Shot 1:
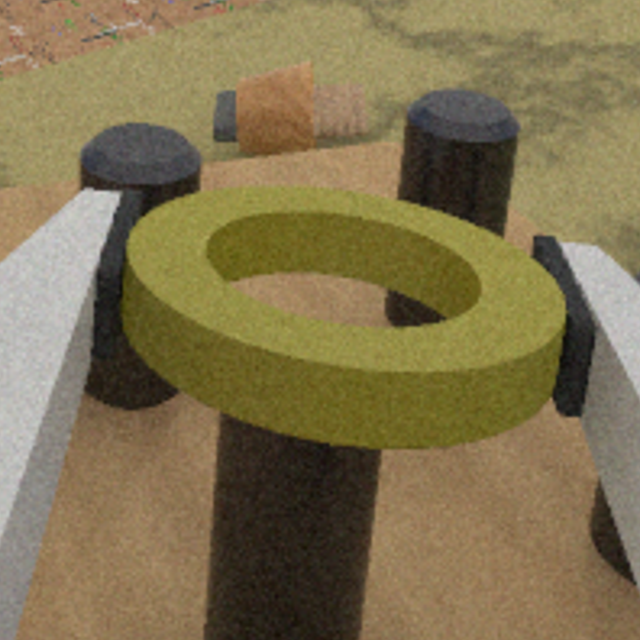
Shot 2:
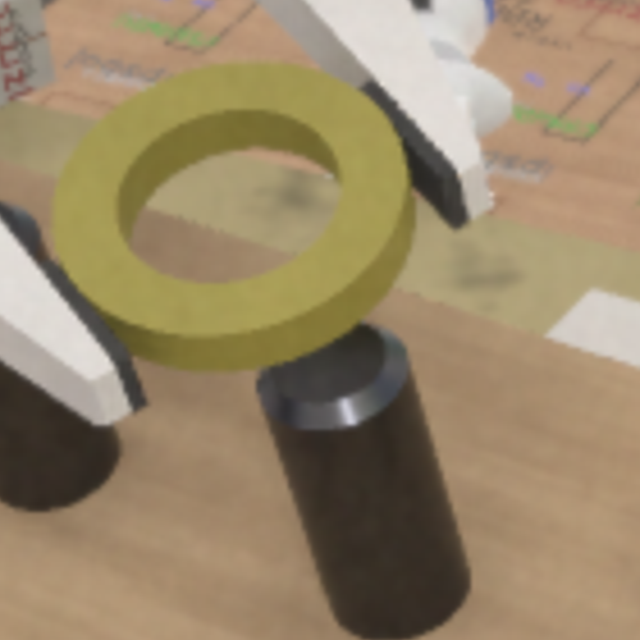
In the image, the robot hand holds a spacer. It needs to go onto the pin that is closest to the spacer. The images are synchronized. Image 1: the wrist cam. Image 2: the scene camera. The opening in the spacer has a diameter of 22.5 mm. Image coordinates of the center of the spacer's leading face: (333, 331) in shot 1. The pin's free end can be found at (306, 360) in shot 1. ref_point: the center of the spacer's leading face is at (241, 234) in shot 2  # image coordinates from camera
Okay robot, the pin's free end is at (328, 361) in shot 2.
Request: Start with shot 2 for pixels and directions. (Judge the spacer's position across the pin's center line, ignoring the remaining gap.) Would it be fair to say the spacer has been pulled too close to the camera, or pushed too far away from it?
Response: pushed

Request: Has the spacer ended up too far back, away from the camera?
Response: Yes

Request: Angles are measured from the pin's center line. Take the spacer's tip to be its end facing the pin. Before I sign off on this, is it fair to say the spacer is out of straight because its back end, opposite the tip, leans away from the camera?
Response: No

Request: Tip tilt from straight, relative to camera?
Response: 8° away from the camera.
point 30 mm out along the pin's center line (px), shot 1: (334, 63)
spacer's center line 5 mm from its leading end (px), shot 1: (340, 274)
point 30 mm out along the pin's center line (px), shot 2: (257, 133)
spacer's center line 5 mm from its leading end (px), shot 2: (230, 201)
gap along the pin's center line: 10 mm
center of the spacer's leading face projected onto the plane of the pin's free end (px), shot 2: (266, 311)
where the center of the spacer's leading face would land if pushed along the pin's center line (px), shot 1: (323, 437)

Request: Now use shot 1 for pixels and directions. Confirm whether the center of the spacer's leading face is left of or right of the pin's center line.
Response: right
